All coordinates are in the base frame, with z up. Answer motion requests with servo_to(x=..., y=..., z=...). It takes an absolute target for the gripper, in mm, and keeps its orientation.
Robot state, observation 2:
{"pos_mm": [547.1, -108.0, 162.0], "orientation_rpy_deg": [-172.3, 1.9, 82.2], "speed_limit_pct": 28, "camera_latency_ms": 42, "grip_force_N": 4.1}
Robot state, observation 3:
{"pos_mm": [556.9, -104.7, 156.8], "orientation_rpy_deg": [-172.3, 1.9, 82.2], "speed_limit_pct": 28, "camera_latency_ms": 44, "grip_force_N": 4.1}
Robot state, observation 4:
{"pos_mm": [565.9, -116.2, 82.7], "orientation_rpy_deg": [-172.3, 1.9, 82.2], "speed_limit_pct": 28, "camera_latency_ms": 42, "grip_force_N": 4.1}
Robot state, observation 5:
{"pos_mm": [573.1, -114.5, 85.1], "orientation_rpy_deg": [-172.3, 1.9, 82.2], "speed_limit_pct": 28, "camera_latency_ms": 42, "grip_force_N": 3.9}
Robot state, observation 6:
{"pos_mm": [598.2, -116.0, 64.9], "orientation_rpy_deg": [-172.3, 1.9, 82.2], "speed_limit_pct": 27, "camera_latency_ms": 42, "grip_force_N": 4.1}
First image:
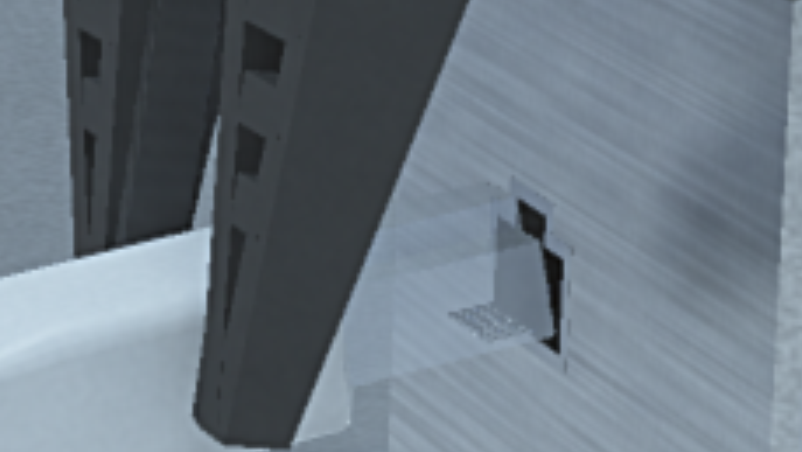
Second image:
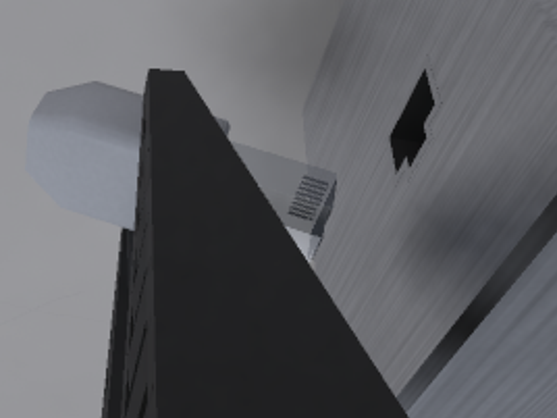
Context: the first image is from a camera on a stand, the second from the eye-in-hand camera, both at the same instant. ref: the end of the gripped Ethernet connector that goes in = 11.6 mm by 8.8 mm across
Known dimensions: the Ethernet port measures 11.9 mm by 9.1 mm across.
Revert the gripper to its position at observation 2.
servo_to(x=547.1, y=-108.0, z=162.0)
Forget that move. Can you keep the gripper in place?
servo_to(x=598.2, y=-116.0, z=64.9)
